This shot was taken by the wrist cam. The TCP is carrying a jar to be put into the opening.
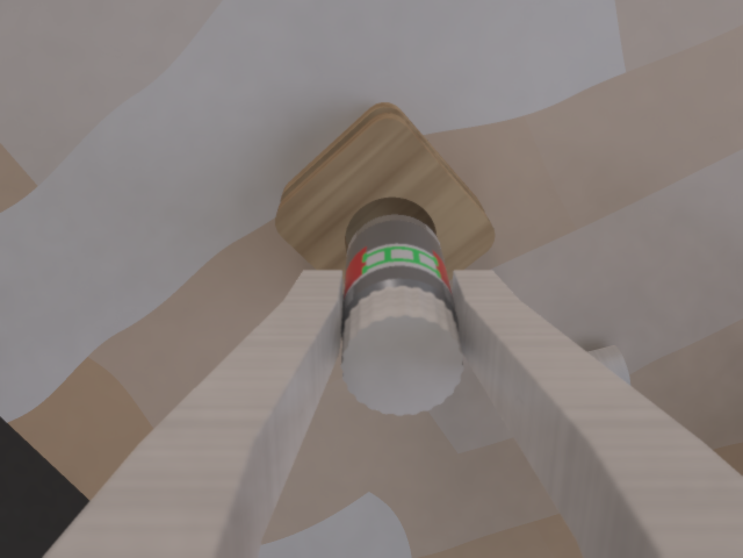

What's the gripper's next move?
Move the jar 1 mm further from the camera. Then guide it straight in.
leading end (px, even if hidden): [394, 256]
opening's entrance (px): [390, 240]
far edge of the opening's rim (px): [396, 281]
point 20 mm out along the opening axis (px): [395, 270]
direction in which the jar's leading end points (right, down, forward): [0.00, -0.47, 0.88]
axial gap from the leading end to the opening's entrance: 13 mm
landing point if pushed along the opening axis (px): [391, 237]
